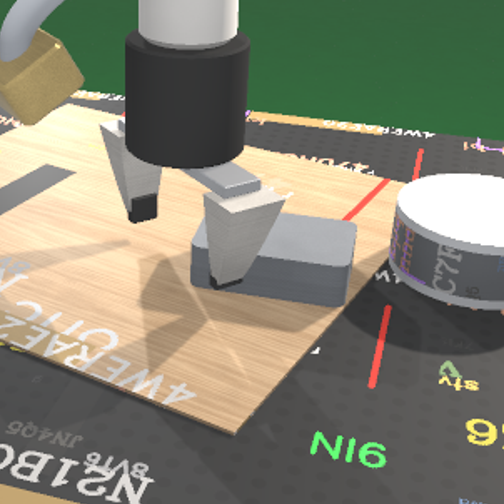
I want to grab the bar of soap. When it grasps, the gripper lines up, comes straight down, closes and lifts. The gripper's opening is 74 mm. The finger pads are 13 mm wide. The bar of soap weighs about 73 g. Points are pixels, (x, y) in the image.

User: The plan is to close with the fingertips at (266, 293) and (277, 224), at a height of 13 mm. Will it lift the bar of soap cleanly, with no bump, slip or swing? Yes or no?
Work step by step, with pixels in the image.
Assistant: Way in: clear.
The fingers overlap it by 10 mm from their tips.
Width at the pads: 51 mm
Once gripped, the pads press on it head-on.
Weight: about 73 g
Center of mass: (274, 253), 1 mm horizontally from the middle of where it's gripped
The pads can hold that.
Answer: Yes
